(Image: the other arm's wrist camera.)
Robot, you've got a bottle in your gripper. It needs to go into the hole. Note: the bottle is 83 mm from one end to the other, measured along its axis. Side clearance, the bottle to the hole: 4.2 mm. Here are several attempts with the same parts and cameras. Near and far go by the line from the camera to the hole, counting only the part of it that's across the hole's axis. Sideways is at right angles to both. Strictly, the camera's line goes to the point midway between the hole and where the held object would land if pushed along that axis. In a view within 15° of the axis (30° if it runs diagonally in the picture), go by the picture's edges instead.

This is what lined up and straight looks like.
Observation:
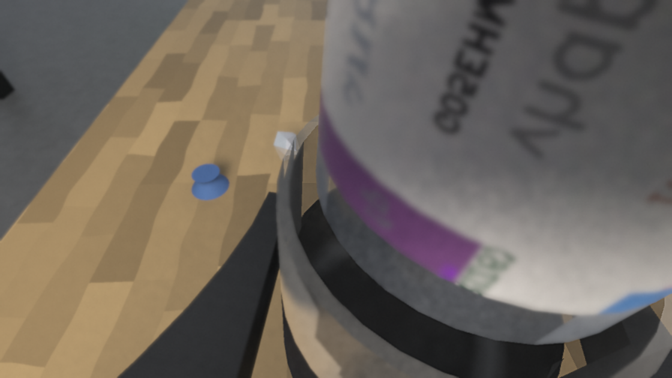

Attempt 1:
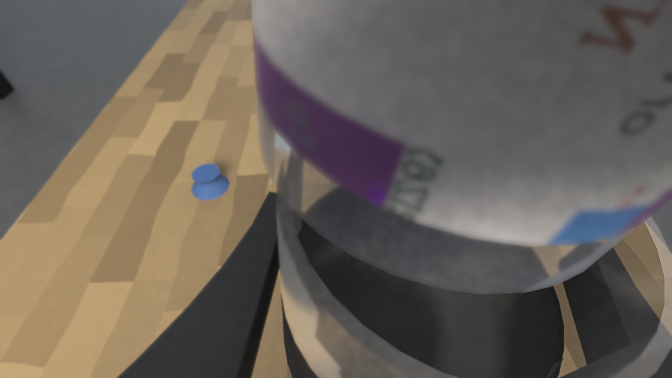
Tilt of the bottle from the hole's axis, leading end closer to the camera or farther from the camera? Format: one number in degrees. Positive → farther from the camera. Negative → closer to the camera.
-3
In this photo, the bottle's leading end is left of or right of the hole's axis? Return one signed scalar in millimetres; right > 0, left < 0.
-8.5
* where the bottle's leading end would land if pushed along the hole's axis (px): [414, 179]

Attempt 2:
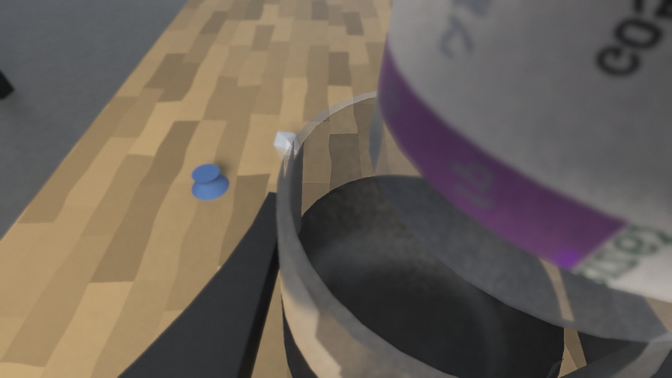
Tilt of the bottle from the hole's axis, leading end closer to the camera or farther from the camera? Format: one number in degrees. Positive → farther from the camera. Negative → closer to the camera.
1
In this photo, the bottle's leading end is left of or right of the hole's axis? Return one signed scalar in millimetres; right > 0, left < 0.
6.9
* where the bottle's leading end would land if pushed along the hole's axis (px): [511, 201]

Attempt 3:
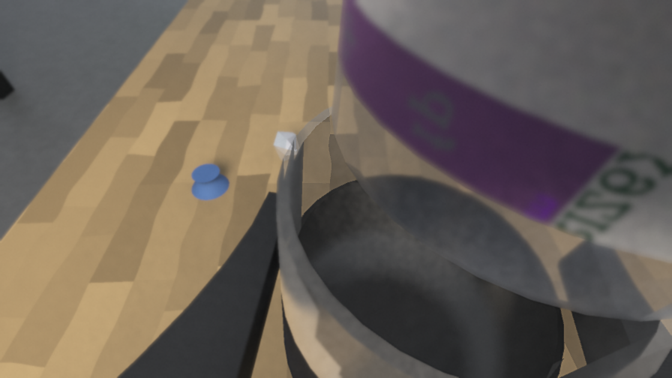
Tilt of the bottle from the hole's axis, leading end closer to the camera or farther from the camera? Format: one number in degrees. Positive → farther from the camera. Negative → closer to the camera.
0
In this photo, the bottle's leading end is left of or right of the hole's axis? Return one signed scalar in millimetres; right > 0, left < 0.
2.5
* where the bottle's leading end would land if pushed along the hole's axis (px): [477, 201]

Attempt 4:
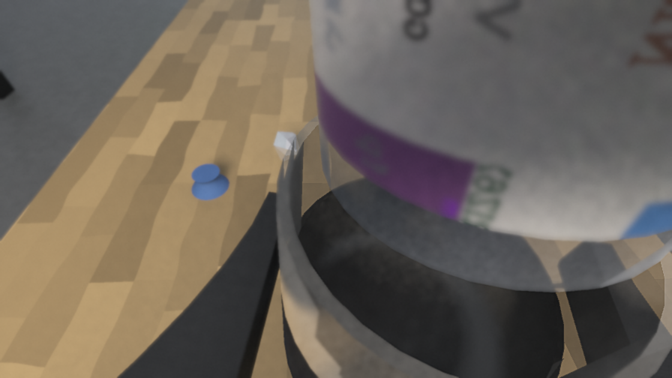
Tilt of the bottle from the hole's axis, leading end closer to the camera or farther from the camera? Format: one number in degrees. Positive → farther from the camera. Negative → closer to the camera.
-1
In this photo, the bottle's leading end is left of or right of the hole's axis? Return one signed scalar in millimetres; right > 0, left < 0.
-0.9
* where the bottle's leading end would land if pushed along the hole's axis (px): [465, 179]

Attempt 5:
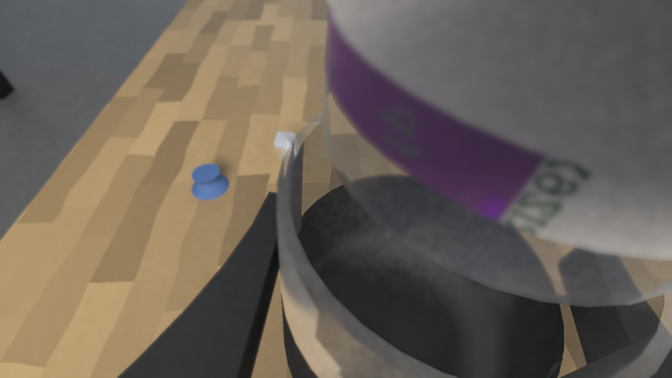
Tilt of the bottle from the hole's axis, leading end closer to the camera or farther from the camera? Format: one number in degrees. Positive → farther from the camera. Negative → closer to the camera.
0
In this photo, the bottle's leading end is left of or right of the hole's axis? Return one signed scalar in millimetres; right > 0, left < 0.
0.0
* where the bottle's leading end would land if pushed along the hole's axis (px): [466, 190]
